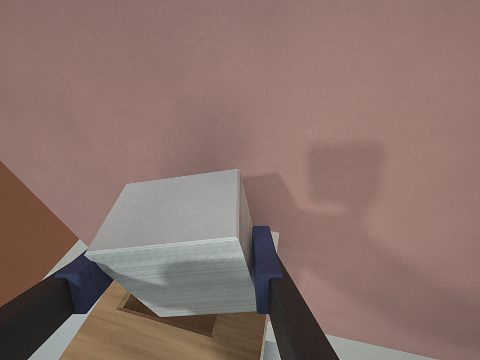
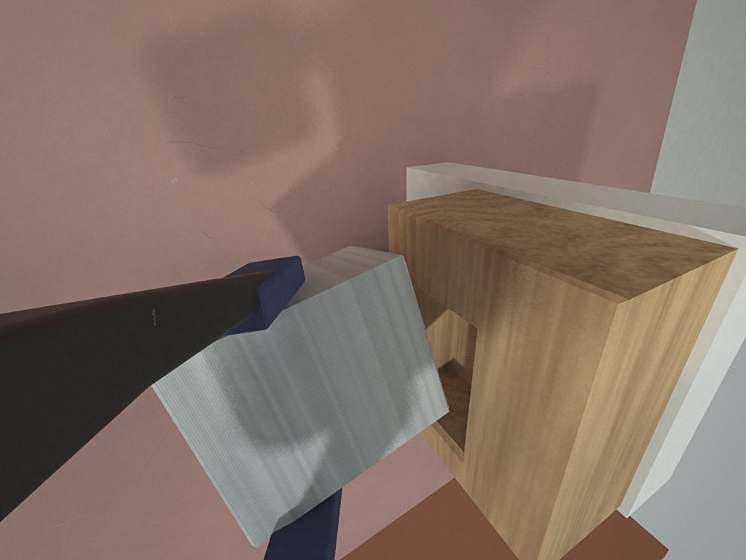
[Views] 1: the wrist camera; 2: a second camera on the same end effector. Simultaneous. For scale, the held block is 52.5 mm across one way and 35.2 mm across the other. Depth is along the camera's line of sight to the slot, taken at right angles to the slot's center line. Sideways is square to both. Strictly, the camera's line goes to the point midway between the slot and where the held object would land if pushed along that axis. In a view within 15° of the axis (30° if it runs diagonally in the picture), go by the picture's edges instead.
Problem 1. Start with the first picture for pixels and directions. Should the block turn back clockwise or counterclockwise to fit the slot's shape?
clockwise
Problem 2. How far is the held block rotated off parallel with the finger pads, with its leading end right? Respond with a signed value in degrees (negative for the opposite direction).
10
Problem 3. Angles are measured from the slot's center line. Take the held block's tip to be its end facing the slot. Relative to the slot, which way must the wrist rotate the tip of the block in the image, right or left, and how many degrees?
Left, 9 degrees
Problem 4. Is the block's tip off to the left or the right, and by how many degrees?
The right, 9°
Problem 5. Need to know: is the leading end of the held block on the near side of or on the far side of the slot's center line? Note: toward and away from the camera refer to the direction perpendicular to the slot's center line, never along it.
near side
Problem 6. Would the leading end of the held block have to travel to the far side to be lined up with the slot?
yes
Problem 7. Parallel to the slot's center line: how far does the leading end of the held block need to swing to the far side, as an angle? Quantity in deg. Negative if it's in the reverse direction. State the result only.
5
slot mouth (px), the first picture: (179, 285)
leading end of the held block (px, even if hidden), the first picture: (213, 279)
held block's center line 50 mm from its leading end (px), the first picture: (182, 226)
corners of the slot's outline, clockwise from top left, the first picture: (155, 249), (230, 267), (211, 332), (121, 306)
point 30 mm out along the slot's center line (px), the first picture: (168, 260)
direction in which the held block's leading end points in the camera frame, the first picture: [0.17, 0.74, 0.64]
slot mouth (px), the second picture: (431, 366)
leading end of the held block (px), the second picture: (398, 322)
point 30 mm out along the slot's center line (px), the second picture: (356, 398)
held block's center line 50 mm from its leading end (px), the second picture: (252, 402)
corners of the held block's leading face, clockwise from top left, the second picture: (354, 247), (403, 256), (448, 406), (395, 365)
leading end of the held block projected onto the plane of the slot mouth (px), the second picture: (426, 312)
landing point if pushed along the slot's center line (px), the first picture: (214, 288)
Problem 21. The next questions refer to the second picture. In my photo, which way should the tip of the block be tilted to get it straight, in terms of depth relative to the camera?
Away from the camera
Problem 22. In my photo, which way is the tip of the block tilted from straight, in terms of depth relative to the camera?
Toward the camera
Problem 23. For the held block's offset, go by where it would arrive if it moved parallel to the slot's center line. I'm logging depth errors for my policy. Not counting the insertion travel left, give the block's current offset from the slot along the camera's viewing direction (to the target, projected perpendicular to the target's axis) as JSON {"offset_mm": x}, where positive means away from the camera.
{"offset_mm": -11.8}
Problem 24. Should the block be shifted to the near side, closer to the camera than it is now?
No
